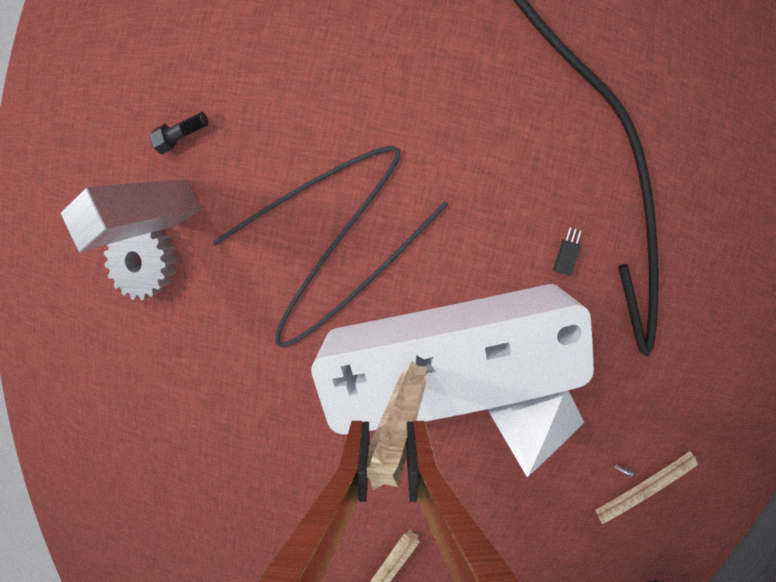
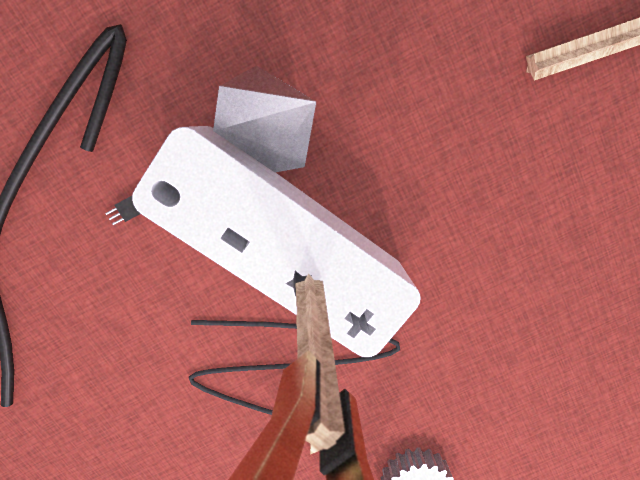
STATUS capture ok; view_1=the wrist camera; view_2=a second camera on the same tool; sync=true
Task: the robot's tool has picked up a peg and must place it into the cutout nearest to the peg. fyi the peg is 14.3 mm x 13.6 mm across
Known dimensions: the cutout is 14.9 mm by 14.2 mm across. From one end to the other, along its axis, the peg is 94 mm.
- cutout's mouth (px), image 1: (423, 366)
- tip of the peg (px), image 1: (415, 373)
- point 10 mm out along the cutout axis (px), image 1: (423, 375)
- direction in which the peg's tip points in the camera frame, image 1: [0.18, -0.18, 0.97]
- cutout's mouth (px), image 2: (299, 283)
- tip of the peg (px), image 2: (309, 285)
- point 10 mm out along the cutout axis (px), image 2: (299, 290)
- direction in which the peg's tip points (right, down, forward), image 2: [-0.07, -0.42, 0.91]
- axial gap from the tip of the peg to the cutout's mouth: 1.2 mm
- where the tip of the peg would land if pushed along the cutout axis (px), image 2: (309, 284)
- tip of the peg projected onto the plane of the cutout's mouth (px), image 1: (415, 372)
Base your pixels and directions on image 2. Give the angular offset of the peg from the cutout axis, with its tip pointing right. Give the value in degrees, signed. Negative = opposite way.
-2
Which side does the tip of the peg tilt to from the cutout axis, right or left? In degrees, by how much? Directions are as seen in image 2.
2 deg left
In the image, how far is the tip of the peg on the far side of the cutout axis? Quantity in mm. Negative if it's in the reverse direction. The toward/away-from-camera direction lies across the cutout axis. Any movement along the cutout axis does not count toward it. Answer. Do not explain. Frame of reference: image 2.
0.8
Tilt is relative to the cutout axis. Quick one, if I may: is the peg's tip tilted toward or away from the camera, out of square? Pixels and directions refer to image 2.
Toward
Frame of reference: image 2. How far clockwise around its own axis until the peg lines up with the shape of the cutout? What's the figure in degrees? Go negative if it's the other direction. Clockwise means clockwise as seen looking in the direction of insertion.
-13
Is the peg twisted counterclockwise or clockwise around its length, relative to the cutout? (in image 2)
clockwise
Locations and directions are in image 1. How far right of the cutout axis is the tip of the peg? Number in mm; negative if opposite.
-4.3
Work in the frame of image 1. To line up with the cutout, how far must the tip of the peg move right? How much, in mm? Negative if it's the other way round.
4.3
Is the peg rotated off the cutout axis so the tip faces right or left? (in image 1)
right
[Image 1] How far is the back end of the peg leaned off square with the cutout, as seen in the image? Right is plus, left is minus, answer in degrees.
-8°
